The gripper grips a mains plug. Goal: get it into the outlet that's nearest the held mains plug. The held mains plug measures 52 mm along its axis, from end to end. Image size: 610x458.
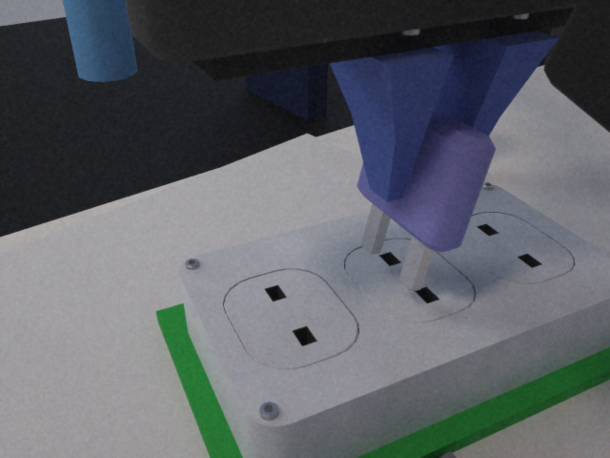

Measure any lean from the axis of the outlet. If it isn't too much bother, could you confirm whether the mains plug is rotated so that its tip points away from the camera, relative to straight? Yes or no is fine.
No
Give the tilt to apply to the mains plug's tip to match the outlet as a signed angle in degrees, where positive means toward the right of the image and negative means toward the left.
+9°
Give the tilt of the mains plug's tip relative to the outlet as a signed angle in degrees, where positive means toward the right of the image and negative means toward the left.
-9°
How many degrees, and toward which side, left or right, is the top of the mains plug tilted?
9 degrees, right
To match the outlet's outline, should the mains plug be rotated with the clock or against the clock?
with
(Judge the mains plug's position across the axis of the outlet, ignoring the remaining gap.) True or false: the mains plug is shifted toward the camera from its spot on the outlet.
True
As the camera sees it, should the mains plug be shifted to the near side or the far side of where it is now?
the far side
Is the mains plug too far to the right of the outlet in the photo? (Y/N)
N
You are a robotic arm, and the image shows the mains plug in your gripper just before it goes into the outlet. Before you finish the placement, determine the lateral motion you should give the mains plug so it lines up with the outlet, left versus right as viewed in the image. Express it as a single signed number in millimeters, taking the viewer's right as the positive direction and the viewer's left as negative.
+6.4 mm
